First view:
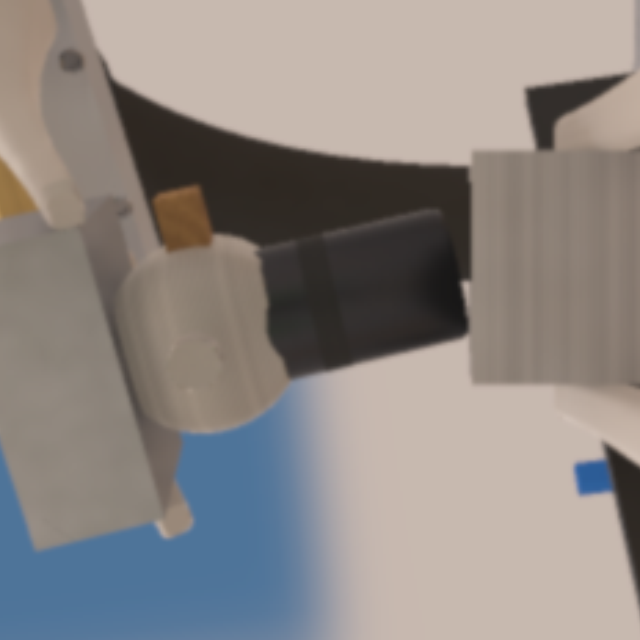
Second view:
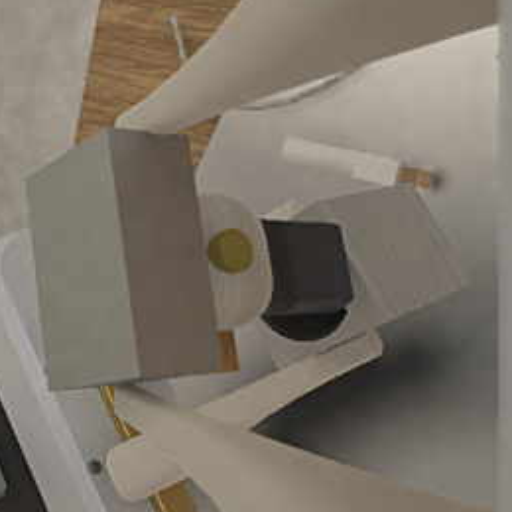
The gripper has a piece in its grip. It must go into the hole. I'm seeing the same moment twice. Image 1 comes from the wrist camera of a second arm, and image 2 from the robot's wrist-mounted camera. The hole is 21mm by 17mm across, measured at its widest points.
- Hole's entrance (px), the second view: (297, 289)
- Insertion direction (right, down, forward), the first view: [1.00, 0.00, -0.03]
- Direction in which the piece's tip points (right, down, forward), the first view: [0.97, -0.23, 0.08]

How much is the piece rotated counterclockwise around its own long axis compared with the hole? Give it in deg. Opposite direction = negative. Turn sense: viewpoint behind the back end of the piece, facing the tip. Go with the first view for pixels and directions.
-13.6

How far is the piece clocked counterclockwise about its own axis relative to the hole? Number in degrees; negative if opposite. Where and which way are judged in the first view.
-13.6

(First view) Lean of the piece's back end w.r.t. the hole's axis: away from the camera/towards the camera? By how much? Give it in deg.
Towards, 6.3°

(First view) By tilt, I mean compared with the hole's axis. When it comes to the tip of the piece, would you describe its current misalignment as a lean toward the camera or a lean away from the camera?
Away
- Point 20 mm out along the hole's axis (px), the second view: (243, 306)
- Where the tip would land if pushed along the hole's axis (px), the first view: (470, 272)
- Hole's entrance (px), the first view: (470, 267)
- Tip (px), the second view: (326, 267)
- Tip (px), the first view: (453, 272)
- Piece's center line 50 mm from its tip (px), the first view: (92, 358)

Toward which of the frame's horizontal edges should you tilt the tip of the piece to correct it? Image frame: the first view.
Toward the bottom edge

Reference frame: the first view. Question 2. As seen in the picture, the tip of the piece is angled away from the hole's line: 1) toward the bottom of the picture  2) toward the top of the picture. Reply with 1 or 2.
2

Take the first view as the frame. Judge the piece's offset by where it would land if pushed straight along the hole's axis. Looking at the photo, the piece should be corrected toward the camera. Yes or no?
Yes

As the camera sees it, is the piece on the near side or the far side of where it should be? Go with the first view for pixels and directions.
the far side
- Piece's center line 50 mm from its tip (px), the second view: (126, 266)
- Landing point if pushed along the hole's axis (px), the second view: (332, 265)
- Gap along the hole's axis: 2 mm

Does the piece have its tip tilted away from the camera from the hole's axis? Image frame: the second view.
No

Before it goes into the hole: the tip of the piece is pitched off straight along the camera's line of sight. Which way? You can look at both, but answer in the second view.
Toward the lens
